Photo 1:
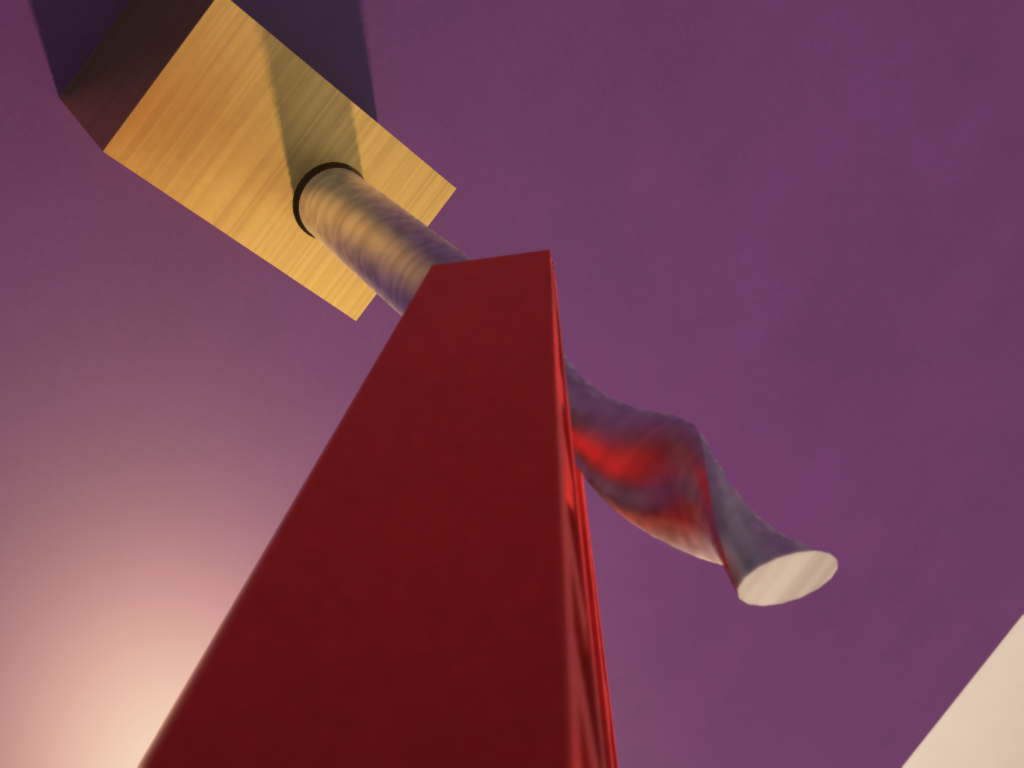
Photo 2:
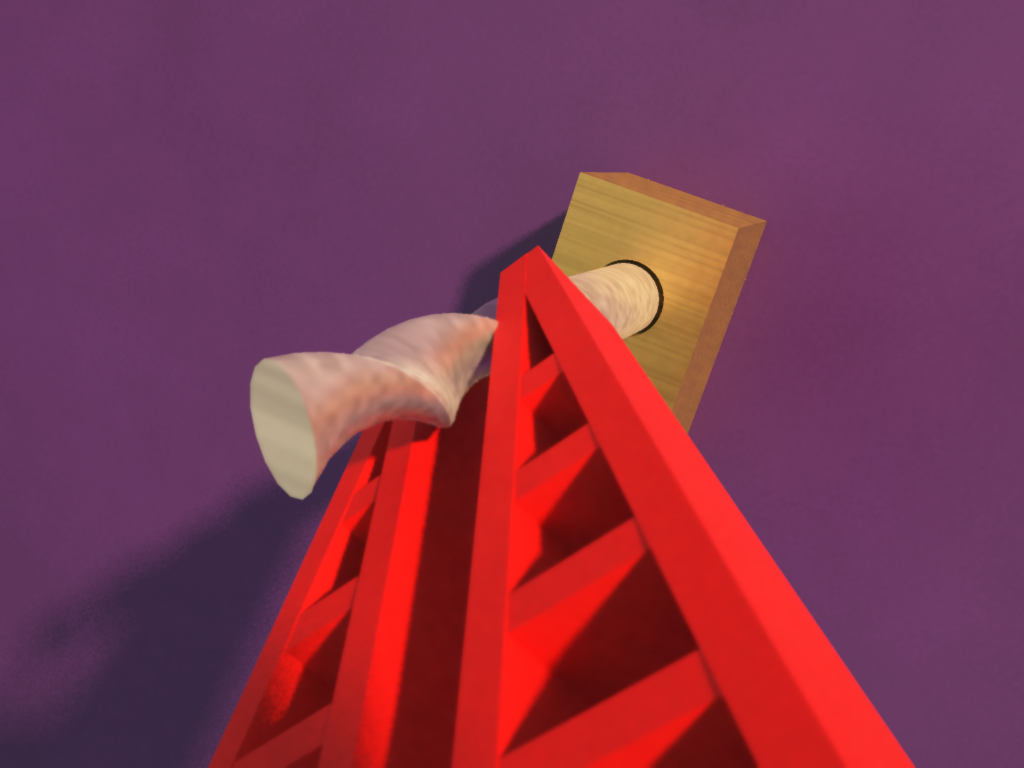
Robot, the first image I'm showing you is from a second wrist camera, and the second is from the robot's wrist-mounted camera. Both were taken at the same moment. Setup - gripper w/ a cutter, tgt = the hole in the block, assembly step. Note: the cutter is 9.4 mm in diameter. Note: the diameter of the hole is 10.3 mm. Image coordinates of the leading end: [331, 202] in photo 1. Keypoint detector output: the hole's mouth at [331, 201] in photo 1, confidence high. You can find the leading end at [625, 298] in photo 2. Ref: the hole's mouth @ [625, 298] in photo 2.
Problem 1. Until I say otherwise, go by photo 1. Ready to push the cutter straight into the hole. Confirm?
Yes. It's lined up and straight, so slide it straight in.
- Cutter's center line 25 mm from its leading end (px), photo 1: [415, 271]
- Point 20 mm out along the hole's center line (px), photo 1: [396, 255]
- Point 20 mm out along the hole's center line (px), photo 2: [582, 314]
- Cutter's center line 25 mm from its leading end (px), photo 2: [569, 319]
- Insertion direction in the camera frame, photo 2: [0.34, -0.16, 0.93]
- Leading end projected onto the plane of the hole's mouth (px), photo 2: [625, 298]
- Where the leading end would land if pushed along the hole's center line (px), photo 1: [331, 201]
